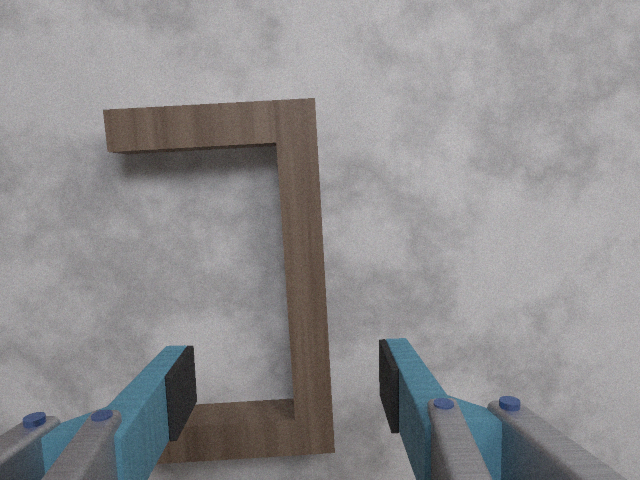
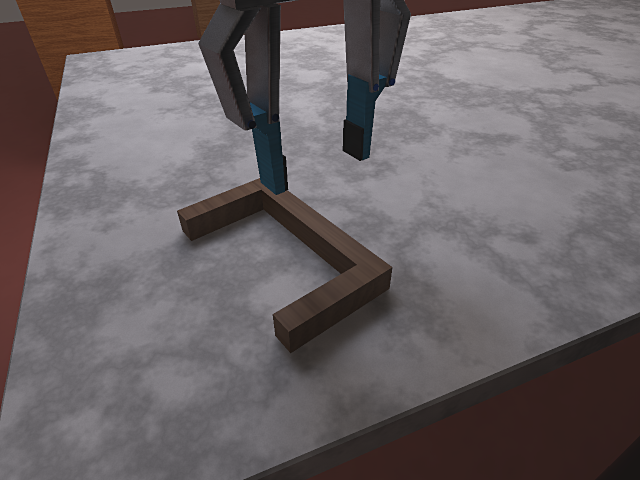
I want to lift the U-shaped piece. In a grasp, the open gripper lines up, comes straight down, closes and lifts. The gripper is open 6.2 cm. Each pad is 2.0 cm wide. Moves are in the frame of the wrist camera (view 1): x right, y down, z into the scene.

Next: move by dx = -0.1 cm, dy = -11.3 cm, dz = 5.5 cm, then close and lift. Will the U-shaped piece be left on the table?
Yes

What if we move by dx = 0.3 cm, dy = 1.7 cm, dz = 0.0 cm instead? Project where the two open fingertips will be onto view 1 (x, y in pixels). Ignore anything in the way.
(204, 423) and (387, 417)
